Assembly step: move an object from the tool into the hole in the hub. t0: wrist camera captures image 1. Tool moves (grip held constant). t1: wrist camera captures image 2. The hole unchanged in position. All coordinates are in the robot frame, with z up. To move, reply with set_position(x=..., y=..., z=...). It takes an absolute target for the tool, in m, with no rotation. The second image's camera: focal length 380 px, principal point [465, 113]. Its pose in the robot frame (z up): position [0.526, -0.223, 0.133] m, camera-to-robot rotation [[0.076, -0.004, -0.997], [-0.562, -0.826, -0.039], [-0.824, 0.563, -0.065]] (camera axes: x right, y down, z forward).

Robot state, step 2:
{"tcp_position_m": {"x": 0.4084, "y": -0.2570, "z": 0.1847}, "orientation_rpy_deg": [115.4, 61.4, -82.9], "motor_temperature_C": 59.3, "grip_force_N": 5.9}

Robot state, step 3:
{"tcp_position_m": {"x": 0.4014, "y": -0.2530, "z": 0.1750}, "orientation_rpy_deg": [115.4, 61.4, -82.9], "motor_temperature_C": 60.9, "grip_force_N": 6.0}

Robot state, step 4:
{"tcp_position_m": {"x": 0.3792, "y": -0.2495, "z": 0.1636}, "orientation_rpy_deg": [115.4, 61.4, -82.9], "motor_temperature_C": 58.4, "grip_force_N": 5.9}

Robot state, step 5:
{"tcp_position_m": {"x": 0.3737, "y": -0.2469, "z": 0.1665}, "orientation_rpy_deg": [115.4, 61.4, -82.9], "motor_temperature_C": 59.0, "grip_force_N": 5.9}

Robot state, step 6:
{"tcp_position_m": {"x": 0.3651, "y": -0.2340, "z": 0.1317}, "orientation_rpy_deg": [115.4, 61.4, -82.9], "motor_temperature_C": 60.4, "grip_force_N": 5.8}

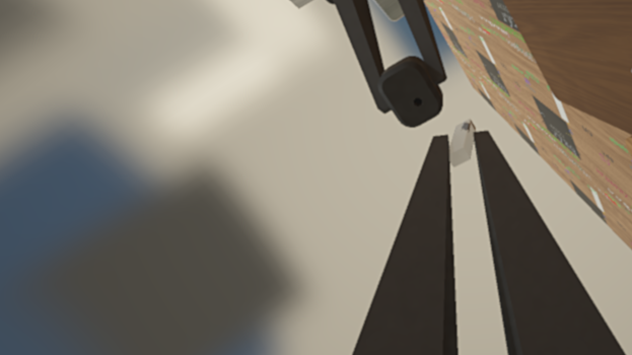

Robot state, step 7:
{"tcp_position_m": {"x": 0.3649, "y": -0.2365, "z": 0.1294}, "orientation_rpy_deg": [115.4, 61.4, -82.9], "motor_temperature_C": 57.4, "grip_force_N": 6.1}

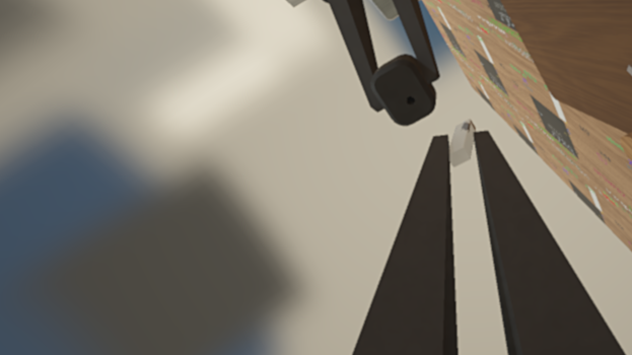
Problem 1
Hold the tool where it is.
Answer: set_position(x=0.3649, y=-0.2365, z=0.1294)
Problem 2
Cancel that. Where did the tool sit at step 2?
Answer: {"x": 0.4084, "y": -0.2570, "z": 0.1847}
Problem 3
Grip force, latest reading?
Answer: 6.1 N
